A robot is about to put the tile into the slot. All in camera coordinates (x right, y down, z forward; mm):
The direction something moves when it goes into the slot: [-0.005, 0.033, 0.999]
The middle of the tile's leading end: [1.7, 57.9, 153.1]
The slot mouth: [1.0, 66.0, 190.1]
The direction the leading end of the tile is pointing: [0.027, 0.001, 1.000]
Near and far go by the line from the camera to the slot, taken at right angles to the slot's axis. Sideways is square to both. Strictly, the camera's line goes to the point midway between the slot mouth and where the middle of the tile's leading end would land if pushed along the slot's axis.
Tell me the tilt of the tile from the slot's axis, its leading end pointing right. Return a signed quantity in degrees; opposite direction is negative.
2
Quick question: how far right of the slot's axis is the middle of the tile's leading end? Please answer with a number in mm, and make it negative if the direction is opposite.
0.8
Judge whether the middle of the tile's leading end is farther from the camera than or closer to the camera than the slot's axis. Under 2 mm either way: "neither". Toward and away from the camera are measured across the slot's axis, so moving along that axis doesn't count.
Closer
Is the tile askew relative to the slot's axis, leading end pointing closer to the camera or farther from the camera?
Closer
